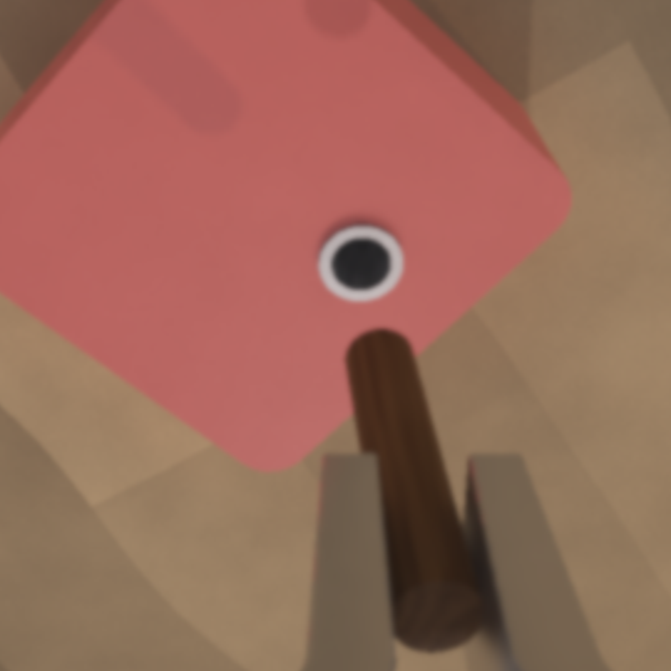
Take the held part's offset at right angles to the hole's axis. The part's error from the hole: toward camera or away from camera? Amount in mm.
Toward camera, 3.4 mm.
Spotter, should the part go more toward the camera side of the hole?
No
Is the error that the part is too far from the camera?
No
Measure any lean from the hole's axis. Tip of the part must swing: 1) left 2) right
2
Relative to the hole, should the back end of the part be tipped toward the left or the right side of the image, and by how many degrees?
Toward the left side, 2 degrees
